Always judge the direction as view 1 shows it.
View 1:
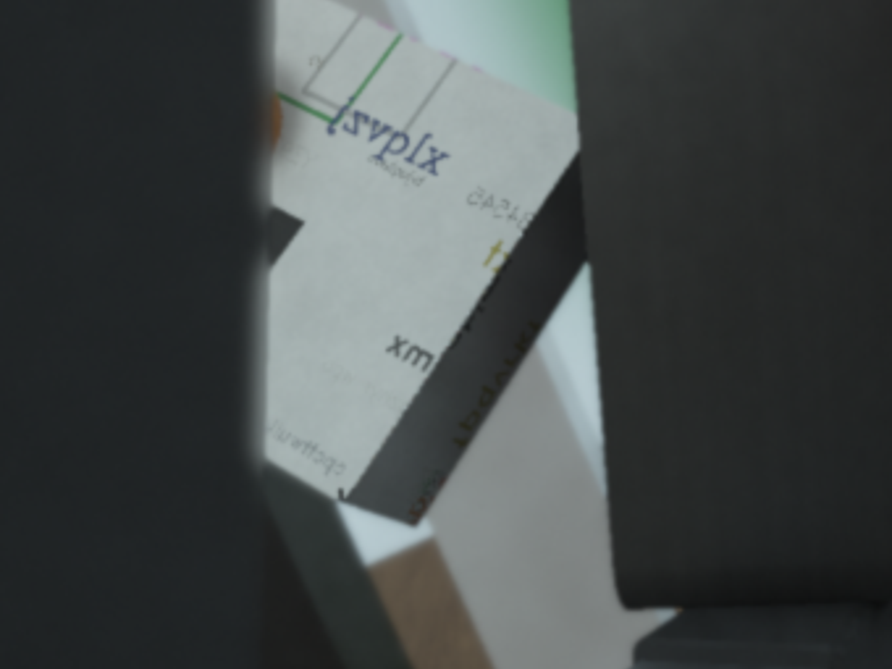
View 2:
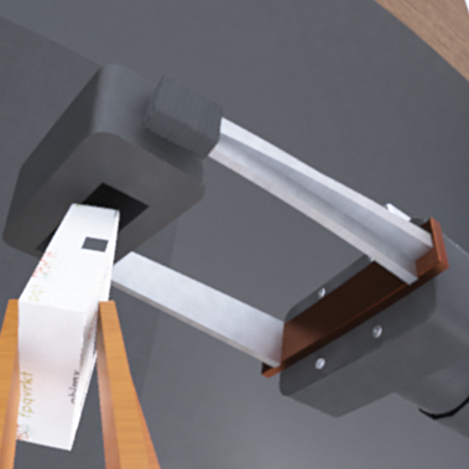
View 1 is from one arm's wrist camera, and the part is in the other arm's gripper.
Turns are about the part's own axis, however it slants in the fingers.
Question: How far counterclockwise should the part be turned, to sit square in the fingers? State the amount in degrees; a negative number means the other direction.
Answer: -3.2
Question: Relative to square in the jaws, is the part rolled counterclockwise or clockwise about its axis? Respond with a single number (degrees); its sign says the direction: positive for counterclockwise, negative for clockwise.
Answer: +3.2
